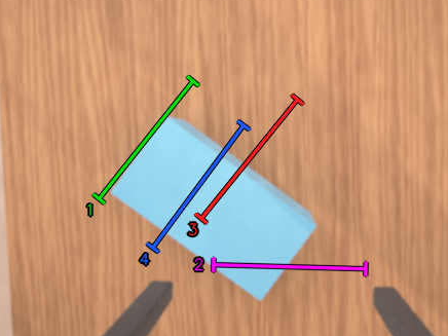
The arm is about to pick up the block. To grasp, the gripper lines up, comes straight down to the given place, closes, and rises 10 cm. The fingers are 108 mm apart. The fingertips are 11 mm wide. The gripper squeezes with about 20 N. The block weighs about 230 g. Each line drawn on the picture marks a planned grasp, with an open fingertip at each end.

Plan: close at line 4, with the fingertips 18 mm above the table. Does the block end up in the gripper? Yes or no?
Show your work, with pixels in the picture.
Open fingertips: [152, 247] and [243, 125]
Way in: clear.
The fingers overlap it by 18 mm from their tips.
Width at the pads: 60 mm
Once gripped, the pads press on it head-on.
Weight: about 230 g
Center of mass: [219, 203], 19 mm horizontally from the middle of where it's gripped
The pads can hold that.
Answer: Yes
